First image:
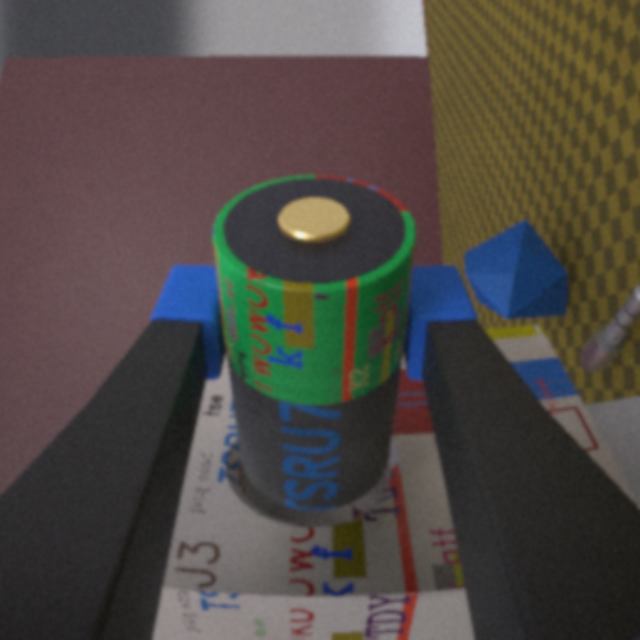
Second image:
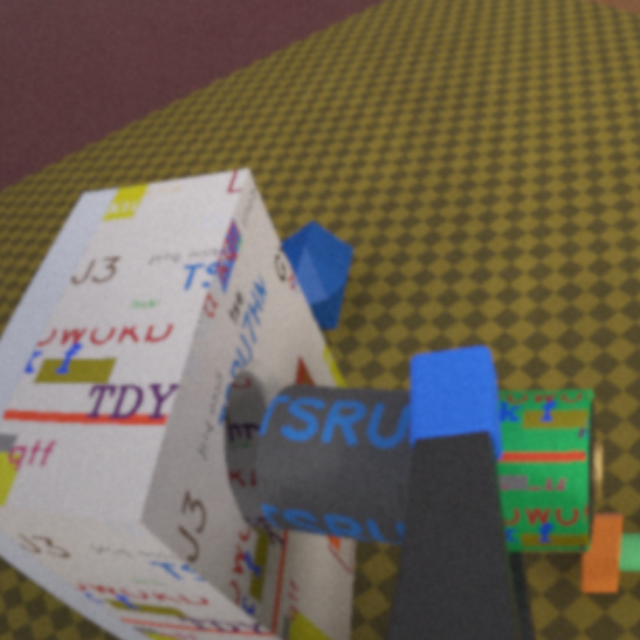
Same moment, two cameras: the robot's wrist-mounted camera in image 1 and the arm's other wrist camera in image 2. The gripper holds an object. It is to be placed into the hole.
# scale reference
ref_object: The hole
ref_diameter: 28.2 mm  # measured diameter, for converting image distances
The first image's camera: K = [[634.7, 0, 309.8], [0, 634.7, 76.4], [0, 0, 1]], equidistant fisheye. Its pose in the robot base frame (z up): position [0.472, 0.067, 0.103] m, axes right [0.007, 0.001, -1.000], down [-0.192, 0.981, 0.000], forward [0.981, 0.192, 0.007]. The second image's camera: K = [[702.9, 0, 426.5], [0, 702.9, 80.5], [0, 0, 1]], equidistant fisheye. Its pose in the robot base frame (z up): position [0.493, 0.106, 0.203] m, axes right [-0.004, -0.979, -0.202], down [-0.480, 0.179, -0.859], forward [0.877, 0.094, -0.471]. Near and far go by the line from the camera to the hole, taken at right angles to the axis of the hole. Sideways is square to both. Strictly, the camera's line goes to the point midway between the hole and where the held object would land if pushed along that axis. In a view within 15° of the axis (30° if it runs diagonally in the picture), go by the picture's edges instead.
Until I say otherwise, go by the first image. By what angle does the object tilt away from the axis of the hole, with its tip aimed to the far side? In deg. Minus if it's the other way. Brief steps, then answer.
If it were straight, the object would be seen about 45° from end-on
It's seen about 35° from end-on
Its tail end leans 45 - 35 = 10° to the near side, so its tip points to the far side
Answer: 10

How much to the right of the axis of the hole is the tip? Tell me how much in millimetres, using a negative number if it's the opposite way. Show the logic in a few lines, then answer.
Tip at [314, 450], hole at [314, 462]
Gap along the axis ≈ 5.1 mm
Pushed straight in, it lands at [314, 469]
Its miss has a component of 0.5 px right
Scale that way ≈ 5.54 px/mm
Offset = 0.5 / 5.54 = 0.1 mm
Answer: 0.1

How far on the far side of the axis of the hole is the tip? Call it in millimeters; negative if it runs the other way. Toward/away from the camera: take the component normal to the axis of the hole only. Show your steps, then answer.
The first image: tip at [314, 450], hole at [314, 462]
The second image: tip at [290, 456], hole at [264, 448]
Let g be the gap along the axis, d the offset away from the first image's camera, and s the offset to the right in the first image
s ≈ 0.1 mm
In the first image it looks 2.2 mm out along the axis: 0.7 g + 0.72 d = 2.2
In the second image it looks 1.7 mm across the axis (down is positive): -0.84 d + 0.54 s = 1.7
Solving: g = 5.2 mm, d = -2.0 mm
Answer: -2.0

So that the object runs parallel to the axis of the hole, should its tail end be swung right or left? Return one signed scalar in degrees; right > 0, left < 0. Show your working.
Tip at [314, 450]
50 mm back along its center line: [314, 224]
If it were straight, that would be at [315, 192]
The difference has a component of 0.8 px left
At about 7.46 px/mm, that's 0.8 / 7.46 = 0.1 mm
Its tail end leans asin(0.1 / 50) = 0° that way
Answer: 0

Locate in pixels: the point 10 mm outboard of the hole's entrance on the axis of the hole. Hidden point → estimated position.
[314, 423]

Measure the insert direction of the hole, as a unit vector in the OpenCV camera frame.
[0.00, 0.98, 0.19]

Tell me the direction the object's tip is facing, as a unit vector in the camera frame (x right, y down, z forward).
[0.00, 0.93, 0.37]

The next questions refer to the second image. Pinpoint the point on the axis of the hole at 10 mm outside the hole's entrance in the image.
[318, 445]

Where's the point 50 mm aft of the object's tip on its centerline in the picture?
[592, 470]

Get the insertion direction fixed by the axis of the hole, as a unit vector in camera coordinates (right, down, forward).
[-0.98, 0.18, 0.09]

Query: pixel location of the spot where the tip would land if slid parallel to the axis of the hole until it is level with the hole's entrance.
[262, 457]

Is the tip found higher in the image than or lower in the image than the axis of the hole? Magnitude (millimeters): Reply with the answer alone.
lower, 1.7 mm

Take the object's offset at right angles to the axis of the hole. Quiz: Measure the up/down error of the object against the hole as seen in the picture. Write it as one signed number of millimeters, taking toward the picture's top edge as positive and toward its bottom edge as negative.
-1.7 mm
